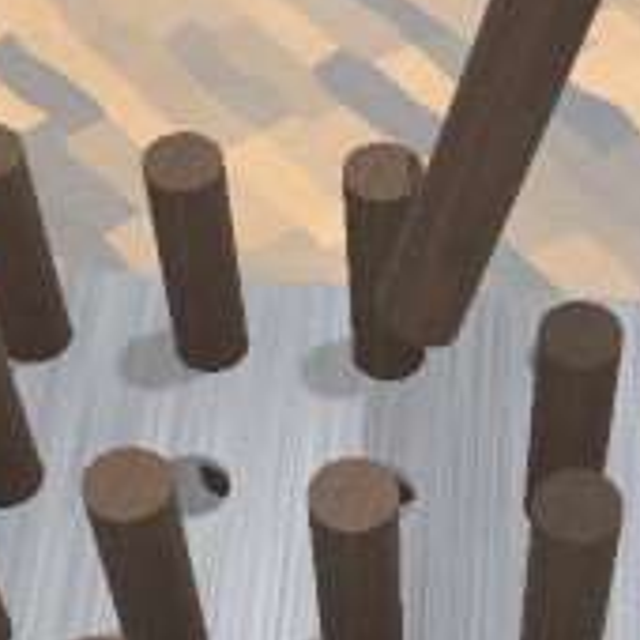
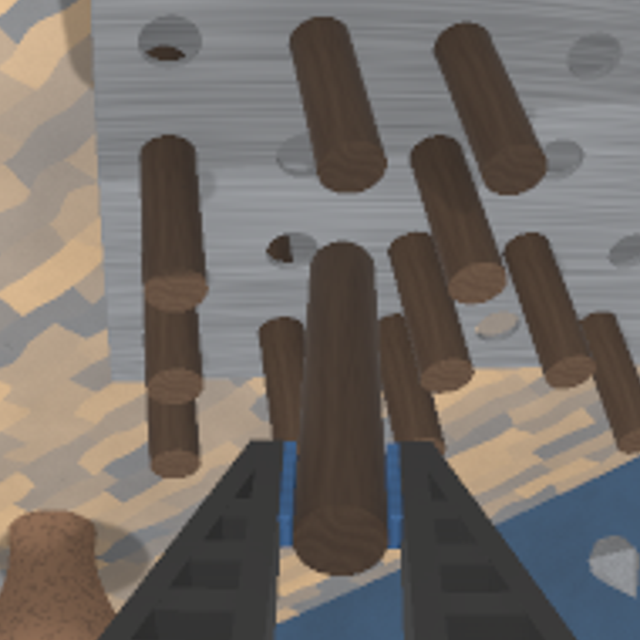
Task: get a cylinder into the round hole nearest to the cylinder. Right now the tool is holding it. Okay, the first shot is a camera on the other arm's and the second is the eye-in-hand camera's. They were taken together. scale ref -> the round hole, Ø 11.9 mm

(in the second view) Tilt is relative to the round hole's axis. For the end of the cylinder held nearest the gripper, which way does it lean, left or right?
left

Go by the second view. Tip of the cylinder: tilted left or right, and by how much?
Right by 5.7°

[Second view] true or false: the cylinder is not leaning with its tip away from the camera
false

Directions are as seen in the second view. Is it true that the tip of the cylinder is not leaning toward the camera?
Yes

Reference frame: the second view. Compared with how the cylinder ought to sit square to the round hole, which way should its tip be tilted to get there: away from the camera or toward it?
Toward it

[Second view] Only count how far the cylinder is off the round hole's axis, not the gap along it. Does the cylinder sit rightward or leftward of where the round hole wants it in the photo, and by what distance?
Rightward, 3 mm

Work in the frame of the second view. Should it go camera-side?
No.

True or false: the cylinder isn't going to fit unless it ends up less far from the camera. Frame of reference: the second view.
False

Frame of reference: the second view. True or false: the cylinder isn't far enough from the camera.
True
